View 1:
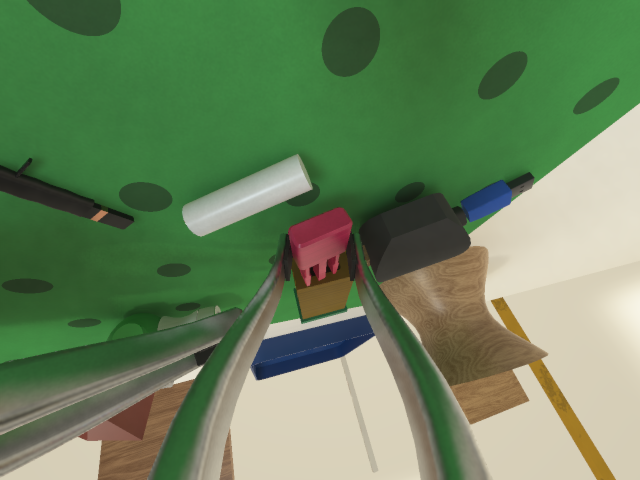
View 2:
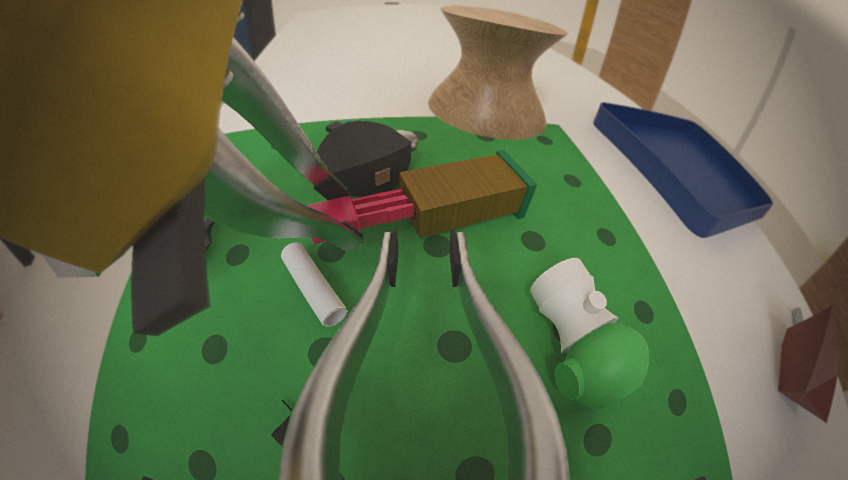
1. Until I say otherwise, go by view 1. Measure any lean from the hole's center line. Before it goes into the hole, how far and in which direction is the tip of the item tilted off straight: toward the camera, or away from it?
1.9° away from the camera

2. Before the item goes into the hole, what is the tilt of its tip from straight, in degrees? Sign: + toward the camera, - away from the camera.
-1.9°

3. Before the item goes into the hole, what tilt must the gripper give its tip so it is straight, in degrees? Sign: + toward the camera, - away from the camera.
+1.9°

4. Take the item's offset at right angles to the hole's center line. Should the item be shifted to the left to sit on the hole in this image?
No

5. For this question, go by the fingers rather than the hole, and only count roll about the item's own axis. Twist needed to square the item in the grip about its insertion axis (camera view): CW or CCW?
CW

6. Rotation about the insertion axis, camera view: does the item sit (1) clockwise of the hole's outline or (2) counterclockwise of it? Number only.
2

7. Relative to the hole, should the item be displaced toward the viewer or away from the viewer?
Away from the viewer
